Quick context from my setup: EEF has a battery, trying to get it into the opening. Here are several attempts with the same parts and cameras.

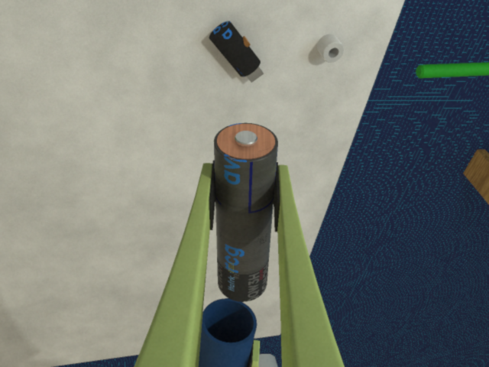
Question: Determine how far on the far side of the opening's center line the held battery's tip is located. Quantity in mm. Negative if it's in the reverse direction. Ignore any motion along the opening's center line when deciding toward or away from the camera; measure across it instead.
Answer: -1
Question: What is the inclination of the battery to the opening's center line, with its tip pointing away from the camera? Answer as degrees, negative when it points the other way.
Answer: 4

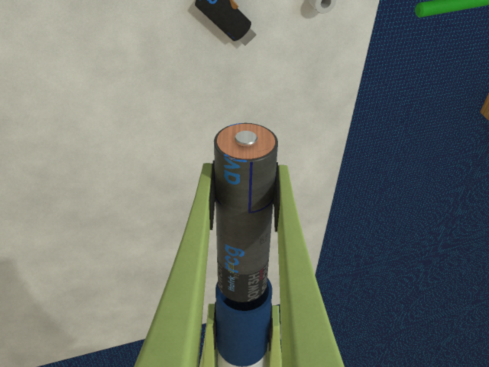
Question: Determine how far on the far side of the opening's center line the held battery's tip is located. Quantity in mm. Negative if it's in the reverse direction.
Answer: -6
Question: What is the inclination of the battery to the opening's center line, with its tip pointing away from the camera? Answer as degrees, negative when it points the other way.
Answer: 0

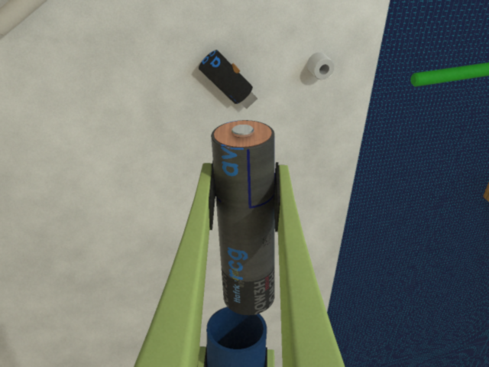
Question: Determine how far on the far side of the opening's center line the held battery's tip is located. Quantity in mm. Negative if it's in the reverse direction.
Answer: 0
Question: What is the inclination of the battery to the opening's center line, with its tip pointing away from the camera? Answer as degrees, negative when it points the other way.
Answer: 1

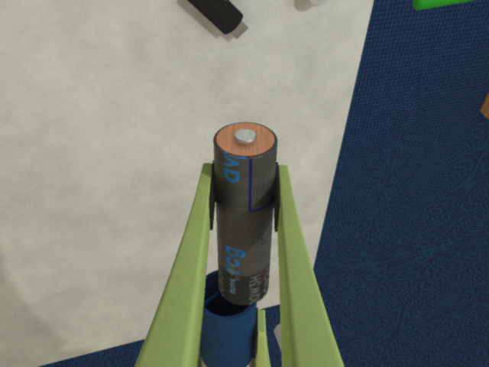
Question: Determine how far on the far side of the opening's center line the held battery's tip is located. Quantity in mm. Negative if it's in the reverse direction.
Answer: 1
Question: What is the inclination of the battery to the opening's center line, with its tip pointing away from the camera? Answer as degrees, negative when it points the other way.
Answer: -2

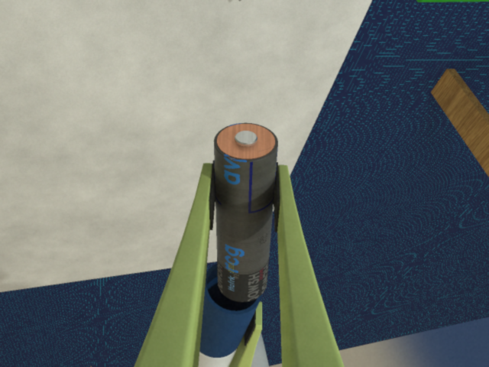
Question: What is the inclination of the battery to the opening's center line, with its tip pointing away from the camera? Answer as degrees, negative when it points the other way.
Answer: -3

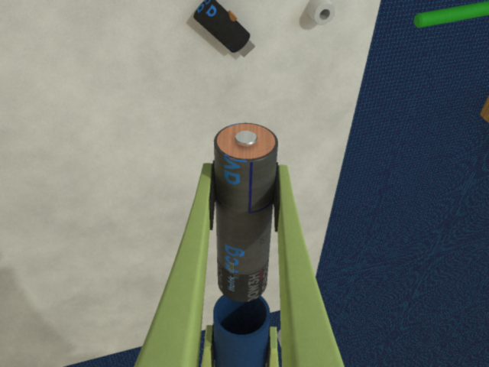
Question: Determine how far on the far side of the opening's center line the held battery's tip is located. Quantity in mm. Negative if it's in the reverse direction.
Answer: 0
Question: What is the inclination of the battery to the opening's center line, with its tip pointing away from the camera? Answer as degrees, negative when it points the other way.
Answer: 0

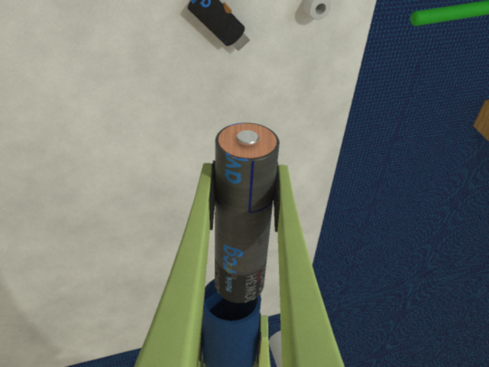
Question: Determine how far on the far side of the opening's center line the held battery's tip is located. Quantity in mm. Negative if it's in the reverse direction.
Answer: 1
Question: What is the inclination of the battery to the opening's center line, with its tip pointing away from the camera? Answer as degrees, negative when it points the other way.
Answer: 1

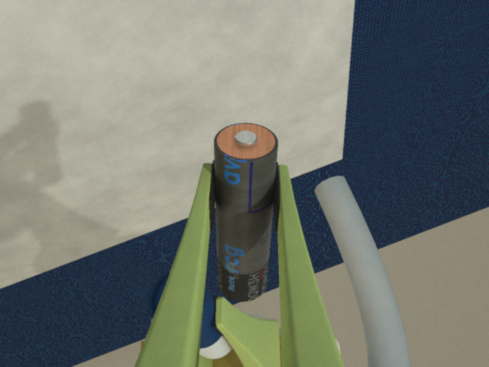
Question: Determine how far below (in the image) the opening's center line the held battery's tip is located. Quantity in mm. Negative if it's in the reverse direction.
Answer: -4
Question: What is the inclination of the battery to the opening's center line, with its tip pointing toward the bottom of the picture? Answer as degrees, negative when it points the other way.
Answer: 20
